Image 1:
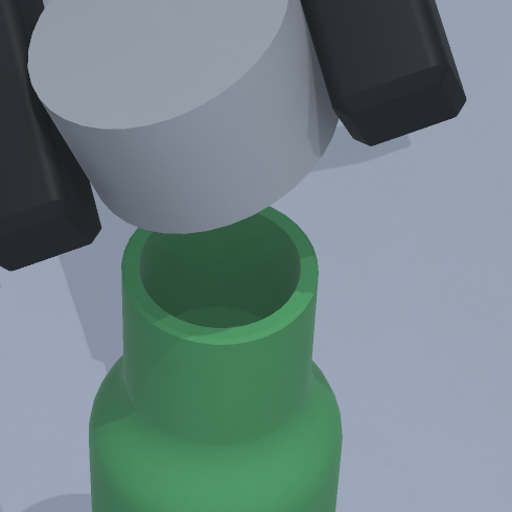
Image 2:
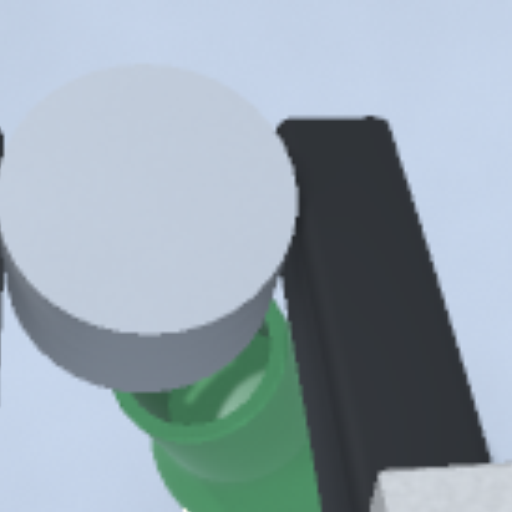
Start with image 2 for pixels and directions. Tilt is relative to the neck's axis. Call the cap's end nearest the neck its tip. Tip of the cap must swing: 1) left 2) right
2
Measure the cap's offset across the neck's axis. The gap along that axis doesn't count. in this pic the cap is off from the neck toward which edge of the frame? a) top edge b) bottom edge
a
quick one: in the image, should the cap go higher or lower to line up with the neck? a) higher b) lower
b
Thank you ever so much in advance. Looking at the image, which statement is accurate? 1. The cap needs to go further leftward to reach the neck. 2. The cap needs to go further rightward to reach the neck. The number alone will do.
1
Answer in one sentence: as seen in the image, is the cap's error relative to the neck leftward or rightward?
Its error is rightward.
